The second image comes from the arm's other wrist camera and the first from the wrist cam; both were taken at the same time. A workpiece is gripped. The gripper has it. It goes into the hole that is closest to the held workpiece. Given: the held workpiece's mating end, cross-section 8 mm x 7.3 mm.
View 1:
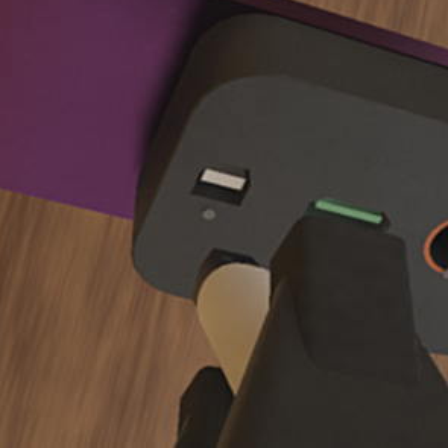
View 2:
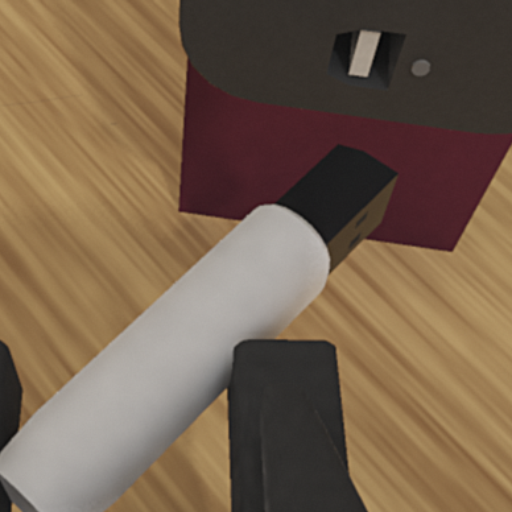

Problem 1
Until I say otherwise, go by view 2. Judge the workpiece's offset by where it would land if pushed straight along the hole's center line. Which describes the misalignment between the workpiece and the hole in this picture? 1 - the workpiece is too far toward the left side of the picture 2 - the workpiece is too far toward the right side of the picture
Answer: 2

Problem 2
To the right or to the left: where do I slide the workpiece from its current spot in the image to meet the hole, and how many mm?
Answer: To the left, 0.8 mm

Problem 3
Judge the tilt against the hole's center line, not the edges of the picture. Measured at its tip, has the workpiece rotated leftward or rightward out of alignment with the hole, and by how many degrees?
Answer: Rightward, 33.1°

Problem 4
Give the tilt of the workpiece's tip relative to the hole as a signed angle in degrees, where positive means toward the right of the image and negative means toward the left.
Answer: +33.1°
